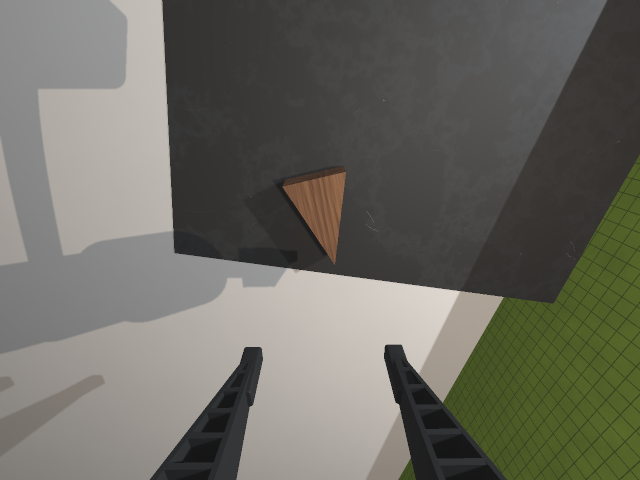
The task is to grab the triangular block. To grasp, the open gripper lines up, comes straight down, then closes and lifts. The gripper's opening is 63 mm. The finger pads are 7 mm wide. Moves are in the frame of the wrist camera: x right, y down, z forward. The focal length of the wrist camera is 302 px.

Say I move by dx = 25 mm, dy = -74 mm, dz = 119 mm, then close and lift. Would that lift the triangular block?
No

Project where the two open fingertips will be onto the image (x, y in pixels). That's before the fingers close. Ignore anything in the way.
[314, 223] and [383, 222]

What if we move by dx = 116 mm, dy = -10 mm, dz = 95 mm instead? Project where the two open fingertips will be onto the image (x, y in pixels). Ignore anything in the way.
[423, 298] and [498, 297]

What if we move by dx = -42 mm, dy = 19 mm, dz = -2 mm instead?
[179, 392] and [302, 390]

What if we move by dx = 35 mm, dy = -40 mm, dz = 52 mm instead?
[327, 267] and [418, 266]

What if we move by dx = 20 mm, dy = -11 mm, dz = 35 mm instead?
[305, 315] and [404, 314]
